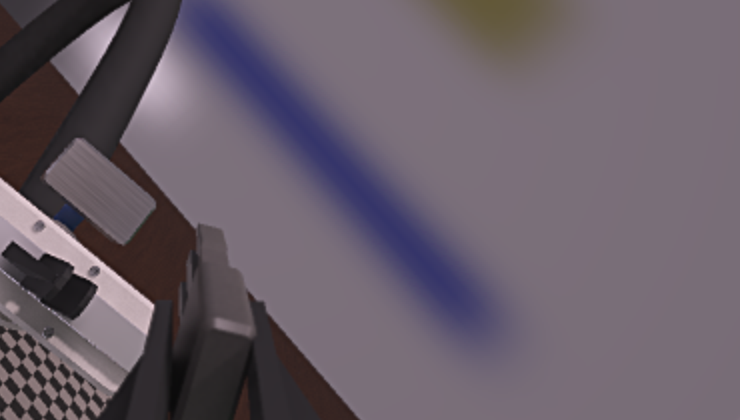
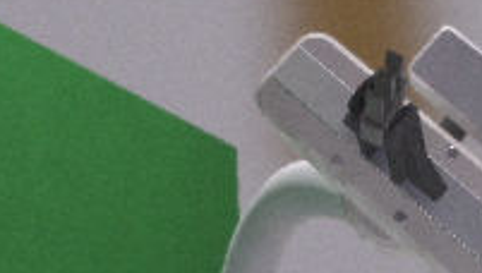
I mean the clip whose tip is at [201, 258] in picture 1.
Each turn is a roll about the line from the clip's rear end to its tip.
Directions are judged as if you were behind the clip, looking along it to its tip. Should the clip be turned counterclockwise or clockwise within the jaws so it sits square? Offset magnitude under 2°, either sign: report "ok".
counterclockwise
